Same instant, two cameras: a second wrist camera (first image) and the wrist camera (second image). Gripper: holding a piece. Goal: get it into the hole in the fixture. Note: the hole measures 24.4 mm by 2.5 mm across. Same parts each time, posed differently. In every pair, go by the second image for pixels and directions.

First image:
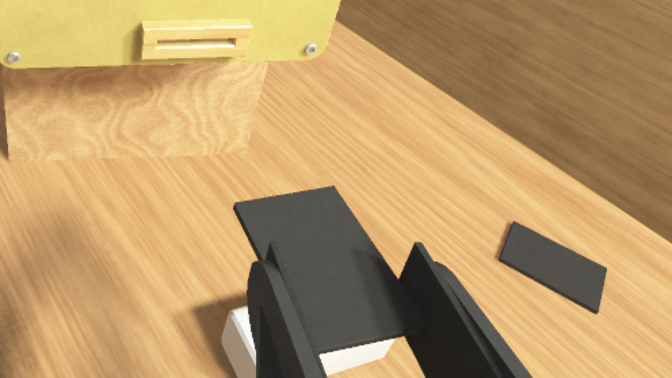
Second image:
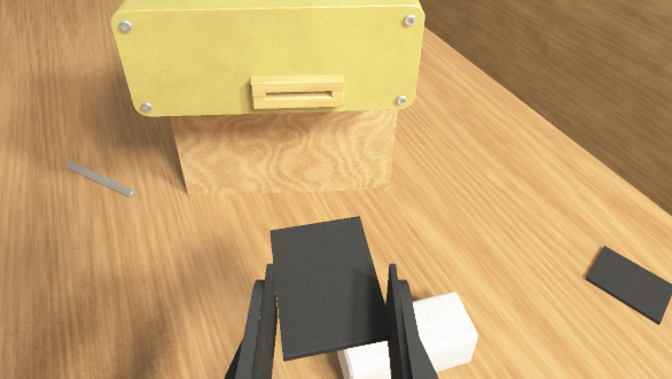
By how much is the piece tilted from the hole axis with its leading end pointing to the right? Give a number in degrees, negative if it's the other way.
-8

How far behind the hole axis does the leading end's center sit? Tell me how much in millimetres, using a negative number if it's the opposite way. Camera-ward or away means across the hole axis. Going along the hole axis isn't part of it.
-4.0

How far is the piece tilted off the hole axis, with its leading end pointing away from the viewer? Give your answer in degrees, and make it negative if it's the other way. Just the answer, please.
-1

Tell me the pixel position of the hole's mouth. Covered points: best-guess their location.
[298, 95]

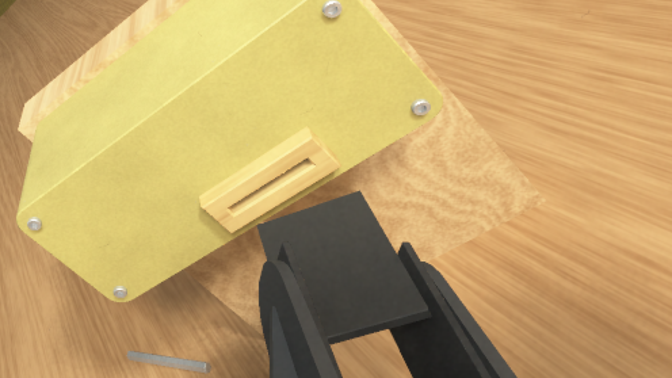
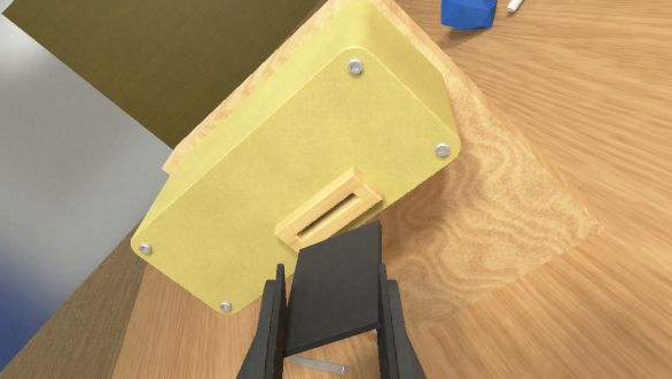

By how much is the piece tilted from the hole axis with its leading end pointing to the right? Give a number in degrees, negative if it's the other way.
+1

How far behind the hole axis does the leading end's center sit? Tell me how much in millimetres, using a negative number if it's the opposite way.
-5.9

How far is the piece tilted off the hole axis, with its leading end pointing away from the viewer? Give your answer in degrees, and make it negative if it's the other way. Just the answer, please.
+4

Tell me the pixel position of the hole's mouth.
[326, 218]

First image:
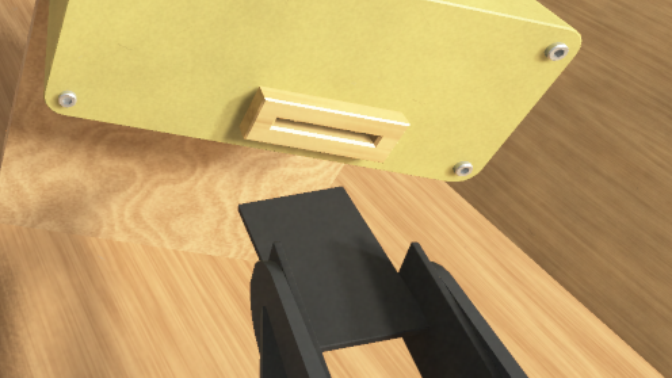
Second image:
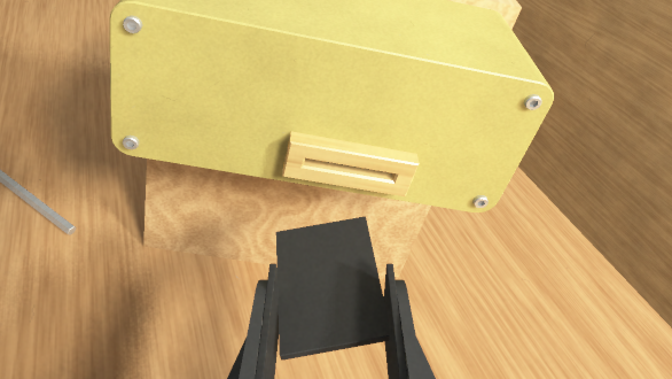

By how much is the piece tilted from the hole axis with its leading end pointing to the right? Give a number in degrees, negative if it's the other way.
-7

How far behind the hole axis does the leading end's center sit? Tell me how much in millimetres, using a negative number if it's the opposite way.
+13.6

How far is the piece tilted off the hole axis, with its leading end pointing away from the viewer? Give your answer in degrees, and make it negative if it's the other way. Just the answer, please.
-2

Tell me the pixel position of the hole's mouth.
[349, 171]

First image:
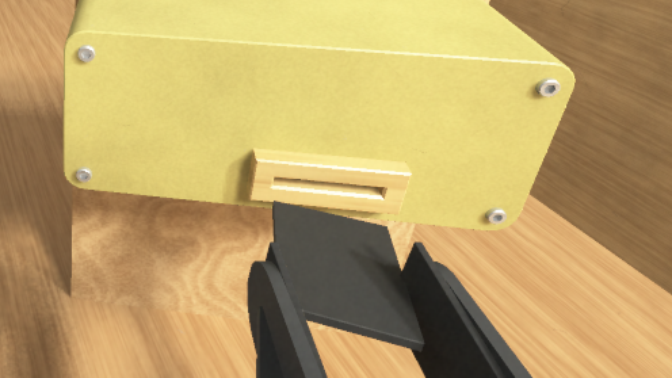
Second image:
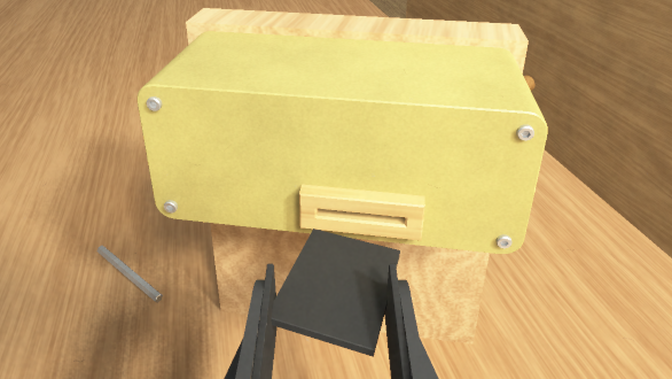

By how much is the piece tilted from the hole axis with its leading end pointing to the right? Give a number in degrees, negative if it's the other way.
+9

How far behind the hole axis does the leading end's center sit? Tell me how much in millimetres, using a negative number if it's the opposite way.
+3.6

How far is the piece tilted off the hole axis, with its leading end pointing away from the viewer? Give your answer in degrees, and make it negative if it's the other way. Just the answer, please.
+5

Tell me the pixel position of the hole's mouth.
[360, 217]

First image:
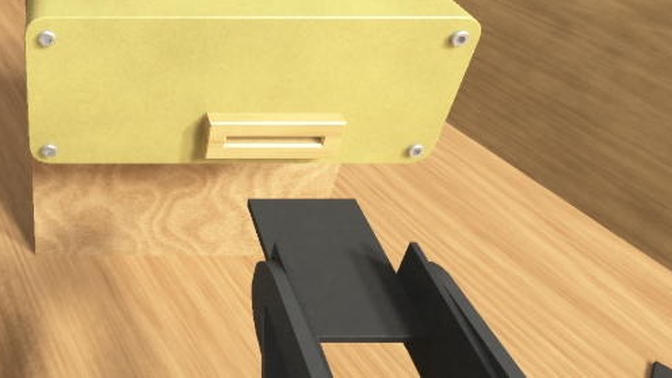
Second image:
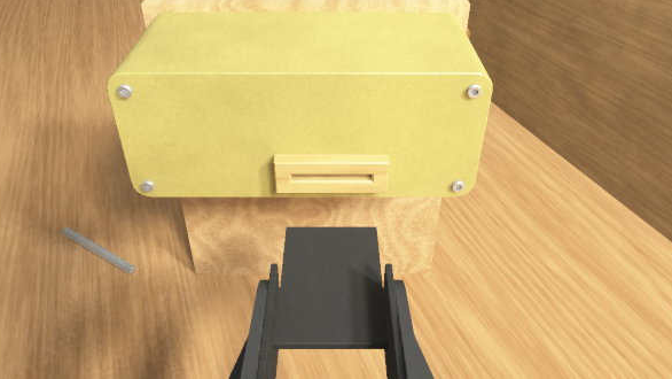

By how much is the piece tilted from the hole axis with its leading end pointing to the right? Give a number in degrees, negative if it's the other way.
0

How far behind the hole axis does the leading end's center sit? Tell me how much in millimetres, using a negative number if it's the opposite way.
0.0

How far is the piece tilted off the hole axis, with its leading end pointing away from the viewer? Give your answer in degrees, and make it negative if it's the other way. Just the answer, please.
0

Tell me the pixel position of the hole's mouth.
[331, 178]

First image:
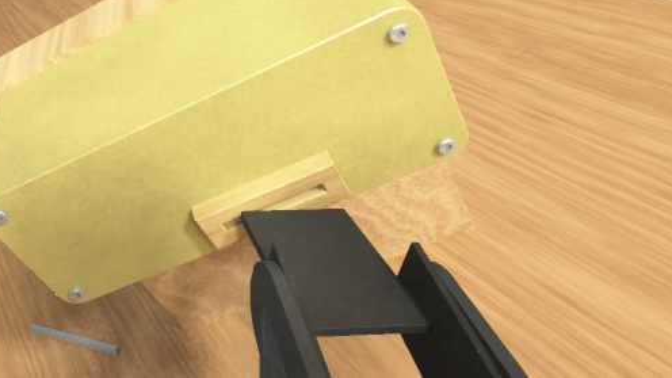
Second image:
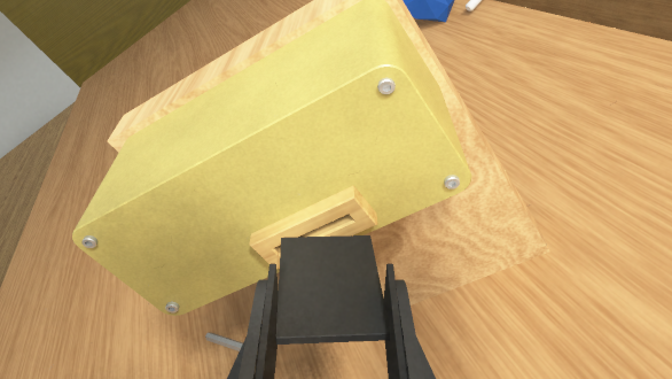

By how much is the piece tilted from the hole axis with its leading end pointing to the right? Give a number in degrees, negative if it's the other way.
-3

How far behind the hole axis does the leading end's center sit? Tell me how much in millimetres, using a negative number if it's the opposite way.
-0.7

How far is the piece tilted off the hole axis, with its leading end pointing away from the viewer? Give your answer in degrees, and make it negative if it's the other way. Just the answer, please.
+11

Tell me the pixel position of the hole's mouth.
[312, 235]
